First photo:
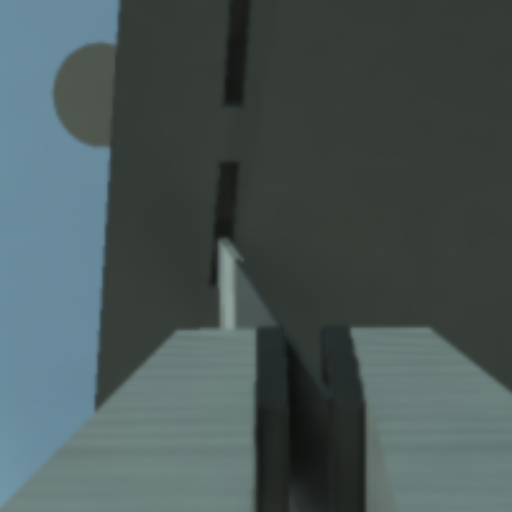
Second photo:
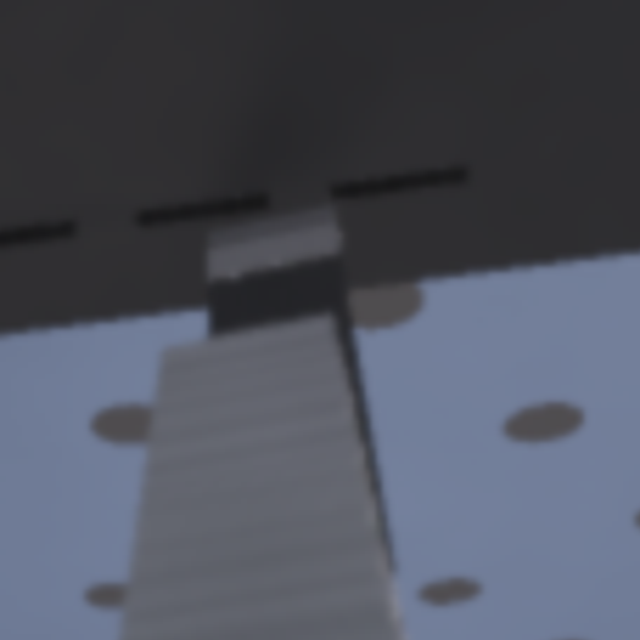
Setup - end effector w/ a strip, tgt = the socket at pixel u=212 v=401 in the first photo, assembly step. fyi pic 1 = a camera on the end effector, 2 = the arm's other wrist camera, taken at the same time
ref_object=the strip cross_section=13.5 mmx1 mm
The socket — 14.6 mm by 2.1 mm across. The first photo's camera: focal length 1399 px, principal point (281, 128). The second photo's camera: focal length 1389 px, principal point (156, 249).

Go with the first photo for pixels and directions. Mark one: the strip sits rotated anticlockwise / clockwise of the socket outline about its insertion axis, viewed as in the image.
anticlockwise

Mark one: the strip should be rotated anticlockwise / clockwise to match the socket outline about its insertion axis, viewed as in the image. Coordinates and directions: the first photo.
clockwise

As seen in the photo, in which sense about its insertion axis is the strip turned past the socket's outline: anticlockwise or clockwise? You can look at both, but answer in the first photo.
anticlockwise

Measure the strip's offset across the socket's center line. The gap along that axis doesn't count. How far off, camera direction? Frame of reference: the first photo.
13.9 mm too close to the camera.

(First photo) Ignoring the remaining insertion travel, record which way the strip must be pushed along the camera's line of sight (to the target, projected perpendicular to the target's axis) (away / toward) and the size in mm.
Away, 13.9 mm

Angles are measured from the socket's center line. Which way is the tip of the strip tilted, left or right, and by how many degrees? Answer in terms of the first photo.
Left, 10 degrees

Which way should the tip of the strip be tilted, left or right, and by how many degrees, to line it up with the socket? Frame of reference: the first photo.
Right, 10 degrees
